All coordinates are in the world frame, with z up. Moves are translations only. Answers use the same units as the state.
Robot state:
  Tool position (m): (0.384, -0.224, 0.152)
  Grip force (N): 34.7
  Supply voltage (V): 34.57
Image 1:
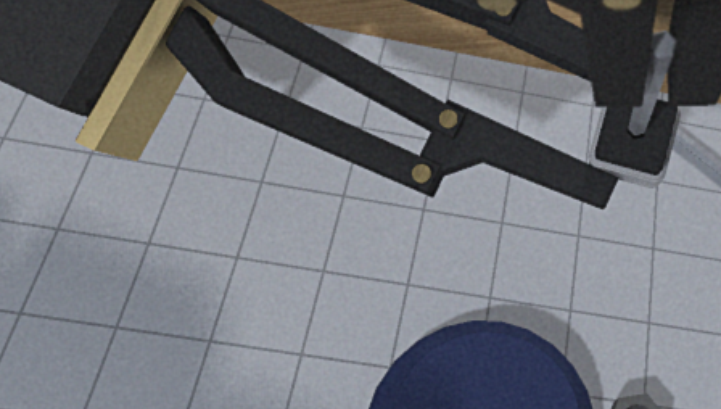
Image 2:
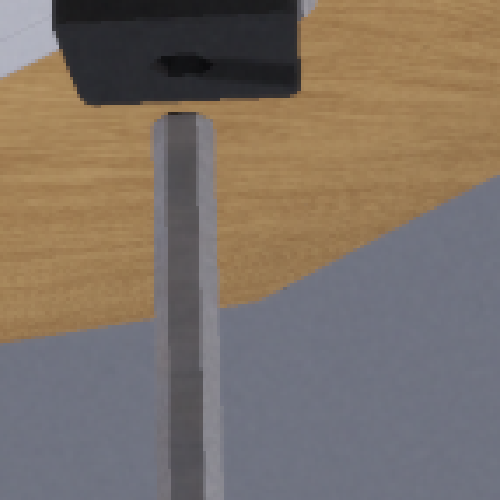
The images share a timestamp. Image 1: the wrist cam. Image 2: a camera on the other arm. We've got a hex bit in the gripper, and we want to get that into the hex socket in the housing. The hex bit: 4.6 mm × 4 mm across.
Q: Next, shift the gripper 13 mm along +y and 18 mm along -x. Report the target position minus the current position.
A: (-0.018, 0.013, 0.000)
